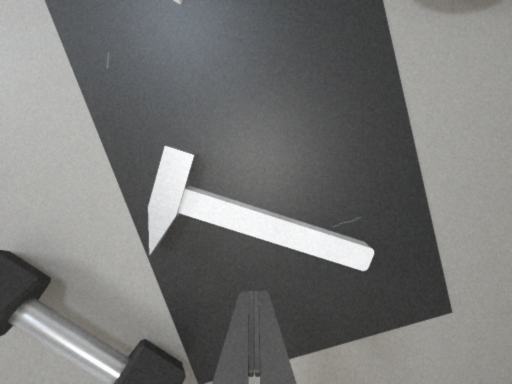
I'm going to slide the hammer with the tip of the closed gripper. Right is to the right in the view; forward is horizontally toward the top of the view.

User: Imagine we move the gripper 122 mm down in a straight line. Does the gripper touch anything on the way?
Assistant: No
